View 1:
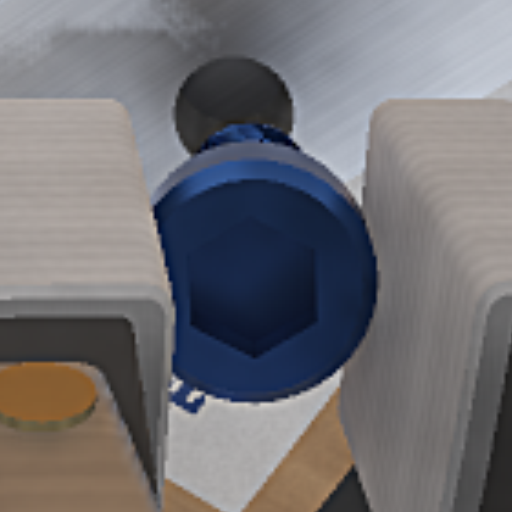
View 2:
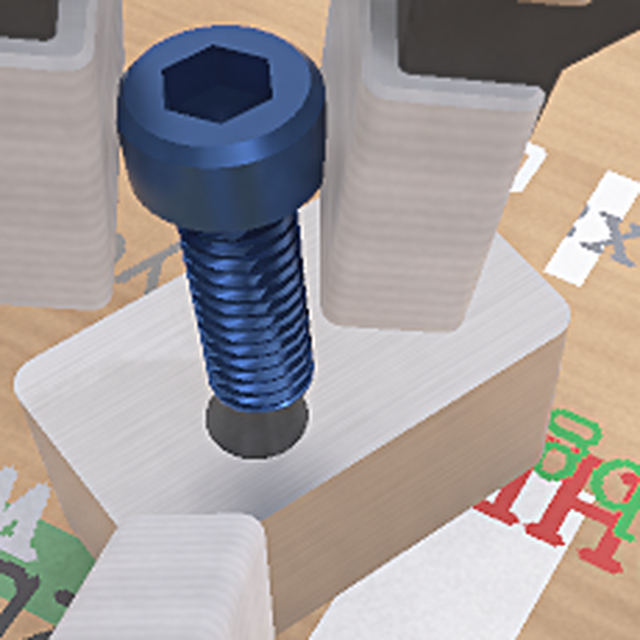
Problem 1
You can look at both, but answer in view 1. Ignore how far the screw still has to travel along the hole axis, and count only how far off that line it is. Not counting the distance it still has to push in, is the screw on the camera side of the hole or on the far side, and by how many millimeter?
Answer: On the far side, 2.8 mm.
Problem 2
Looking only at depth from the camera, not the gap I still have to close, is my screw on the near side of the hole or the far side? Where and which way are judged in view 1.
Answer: It's on the far side.
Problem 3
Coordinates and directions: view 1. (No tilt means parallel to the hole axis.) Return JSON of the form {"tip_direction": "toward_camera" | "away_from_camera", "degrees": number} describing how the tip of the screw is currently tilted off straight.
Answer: {"tip_direction": "away_from_camera", "degrees": 5.7}
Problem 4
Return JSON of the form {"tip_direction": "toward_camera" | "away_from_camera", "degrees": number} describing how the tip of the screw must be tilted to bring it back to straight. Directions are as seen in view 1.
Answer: {"tip_direction": "toward_camera", "degrees": 5.7}
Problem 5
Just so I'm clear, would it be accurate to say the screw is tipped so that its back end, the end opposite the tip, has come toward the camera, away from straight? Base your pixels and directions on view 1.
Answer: Yes
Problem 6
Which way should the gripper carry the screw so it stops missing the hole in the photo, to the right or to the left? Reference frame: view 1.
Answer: It should carry it to the left.
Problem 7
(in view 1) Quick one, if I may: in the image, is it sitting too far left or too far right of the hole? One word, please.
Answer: right
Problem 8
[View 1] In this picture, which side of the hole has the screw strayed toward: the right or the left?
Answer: It has strayed toward the right.
